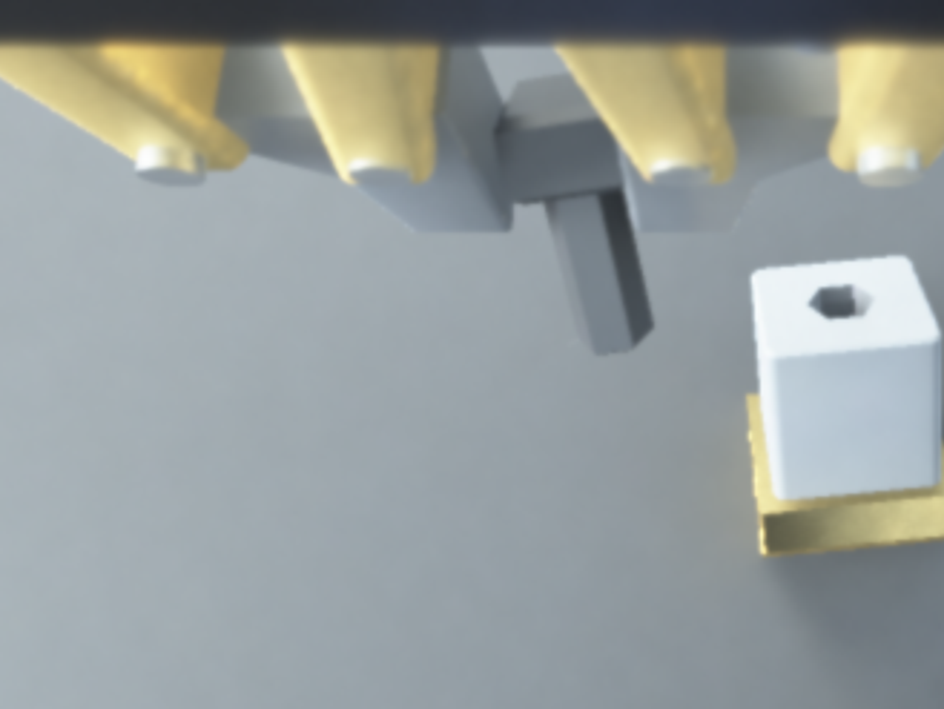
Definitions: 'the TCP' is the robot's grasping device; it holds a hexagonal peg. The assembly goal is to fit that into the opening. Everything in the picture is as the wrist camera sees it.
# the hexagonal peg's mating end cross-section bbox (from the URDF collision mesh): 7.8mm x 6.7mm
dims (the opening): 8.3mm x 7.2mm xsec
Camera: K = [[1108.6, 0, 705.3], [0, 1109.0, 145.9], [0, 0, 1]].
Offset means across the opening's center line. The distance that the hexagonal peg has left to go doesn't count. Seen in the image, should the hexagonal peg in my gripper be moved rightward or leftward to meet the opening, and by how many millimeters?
Rightward, 24.4 mm

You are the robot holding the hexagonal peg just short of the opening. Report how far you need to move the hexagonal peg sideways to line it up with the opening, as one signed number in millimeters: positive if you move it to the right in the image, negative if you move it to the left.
+24.4 mm

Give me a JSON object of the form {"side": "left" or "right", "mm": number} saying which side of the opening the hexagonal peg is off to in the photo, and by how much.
{"side": "left", "mm": 24.4}

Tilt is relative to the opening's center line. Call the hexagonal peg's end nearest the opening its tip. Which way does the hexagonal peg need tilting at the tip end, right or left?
Left

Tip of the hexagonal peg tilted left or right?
Right

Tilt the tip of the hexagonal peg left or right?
Left

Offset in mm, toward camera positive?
17.5 mm

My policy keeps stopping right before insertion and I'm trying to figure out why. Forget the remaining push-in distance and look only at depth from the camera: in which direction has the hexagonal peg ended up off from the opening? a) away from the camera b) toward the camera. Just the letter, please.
b
